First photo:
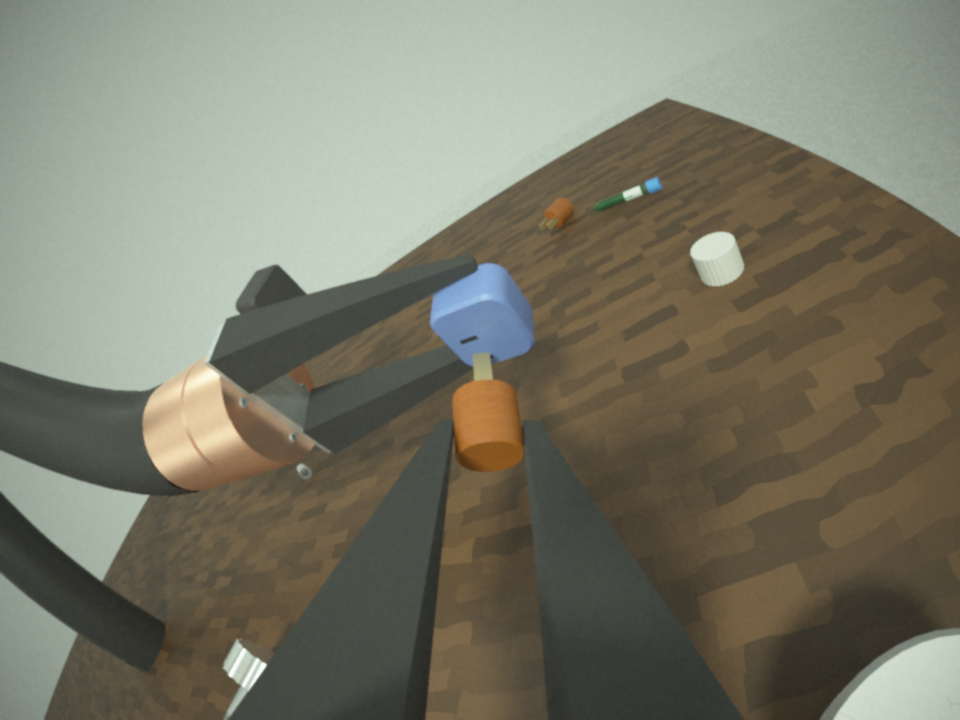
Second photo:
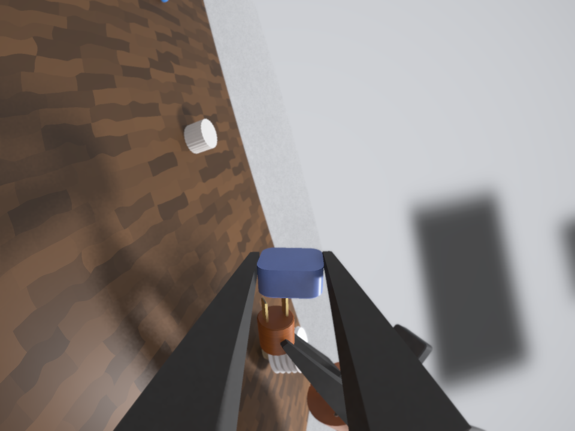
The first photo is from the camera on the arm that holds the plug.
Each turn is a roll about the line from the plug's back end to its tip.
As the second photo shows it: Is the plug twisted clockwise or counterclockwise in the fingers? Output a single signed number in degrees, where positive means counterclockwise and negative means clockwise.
0
